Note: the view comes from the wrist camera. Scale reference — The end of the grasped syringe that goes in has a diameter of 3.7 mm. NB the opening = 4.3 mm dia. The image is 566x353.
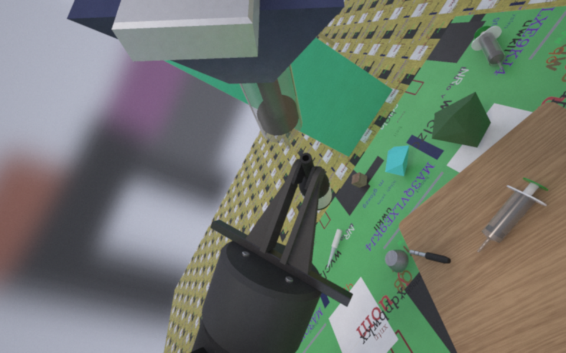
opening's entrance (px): (305, 158)
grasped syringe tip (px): (288, 146)
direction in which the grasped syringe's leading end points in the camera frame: [0.17, 0.40, 0.90]
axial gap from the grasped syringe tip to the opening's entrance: 14.2 mm
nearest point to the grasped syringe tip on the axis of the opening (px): (302, 146)
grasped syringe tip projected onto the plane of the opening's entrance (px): (292, 158)

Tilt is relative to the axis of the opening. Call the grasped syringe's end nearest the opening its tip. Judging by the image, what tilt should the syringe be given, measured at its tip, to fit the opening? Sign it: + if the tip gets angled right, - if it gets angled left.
2°

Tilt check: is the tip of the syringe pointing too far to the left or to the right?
left

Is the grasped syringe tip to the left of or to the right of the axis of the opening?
left

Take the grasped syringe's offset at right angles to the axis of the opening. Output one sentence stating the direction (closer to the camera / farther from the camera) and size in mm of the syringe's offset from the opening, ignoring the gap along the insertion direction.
The syringe is 2.9 mm farther from the camera.
